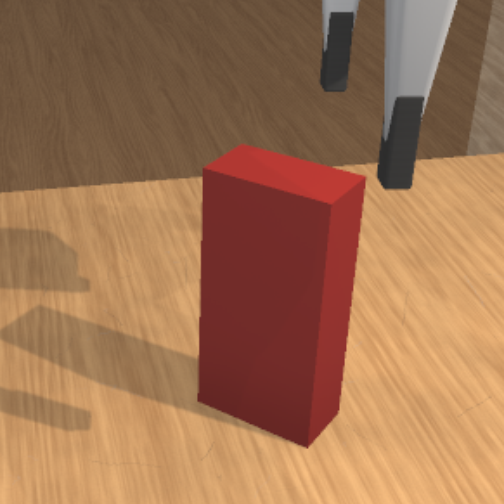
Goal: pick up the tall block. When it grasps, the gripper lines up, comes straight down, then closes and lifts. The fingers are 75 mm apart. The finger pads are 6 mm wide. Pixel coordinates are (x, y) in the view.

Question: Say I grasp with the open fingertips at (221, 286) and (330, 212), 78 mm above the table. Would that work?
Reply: Yes
